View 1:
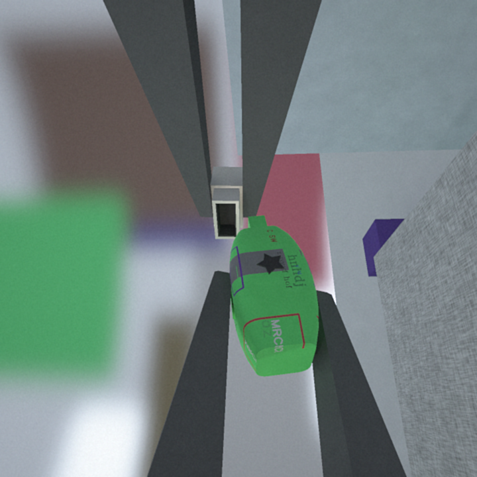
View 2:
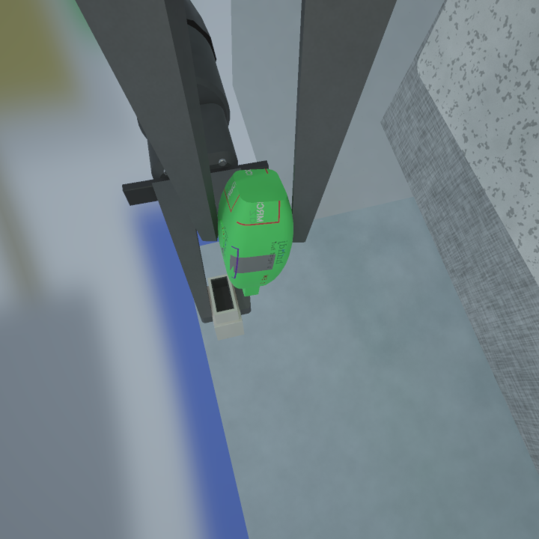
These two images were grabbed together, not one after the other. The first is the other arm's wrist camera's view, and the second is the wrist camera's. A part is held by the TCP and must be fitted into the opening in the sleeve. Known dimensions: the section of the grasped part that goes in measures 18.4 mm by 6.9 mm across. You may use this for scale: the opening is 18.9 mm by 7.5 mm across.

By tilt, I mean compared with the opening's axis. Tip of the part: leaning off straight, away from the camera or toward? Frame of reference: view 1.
Away
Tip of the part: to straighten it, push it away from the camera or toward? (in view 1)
Toward
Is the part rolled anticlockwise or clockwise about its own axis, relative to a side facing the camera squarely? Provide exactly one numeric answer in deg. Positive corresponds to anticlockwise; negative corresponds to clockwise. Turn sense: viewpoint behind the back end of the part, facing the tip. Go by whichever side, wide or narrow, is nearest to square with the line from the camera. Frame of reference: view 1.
-10
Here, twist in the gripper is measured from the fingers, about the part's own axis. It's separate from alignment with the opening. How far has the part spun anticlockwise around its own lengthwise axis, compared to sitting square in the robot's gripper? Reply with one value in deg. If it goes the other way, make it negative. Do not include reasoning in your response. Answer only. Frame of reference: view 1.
17
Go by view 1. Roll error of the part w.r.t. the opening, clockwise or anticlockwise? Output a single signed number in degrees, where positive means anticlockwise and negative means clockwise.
1
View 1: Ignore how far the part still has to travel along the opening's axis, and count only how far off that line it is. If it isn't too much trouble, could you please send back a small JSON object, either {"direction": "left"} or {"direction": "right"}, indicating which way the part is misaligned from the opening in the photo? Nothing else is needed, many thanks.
{"direction": "right"}
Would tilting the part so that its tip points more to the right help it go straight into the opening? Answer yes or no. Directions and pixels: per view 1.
yes
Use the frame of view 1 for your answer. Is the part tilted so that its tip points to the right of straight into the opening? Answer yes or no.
no
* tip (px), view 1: (255, 231)
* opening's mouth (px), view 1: (226, 220)
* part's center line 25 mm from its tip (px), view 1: (265, 275)
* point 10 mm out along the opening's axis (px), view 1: (224, 236)
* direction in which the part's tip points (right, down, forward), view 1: [-0.11, -0.69, 0.72]
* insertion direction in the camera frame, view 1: [0.04, -0.71, 0.70]
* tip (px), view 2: (246, 281)
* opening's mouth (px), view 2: (222, 293)
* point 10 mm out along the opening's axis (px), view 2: (219, 282)
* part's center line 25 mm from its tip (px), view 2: (251, 246)
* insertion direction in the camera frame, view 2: [0.01, 0.60, 0.80]
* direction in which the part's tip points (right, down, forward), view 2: [-0.13, 0.64, 0.76]
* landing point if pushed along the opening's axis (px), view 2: (247, 288)
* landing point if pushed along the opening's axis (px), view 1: (255, 221)
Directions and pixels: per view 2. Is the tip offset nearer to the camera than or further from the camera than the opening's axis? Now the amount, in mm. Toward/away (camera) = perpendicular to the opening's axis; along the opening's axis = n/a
0.7 mm further
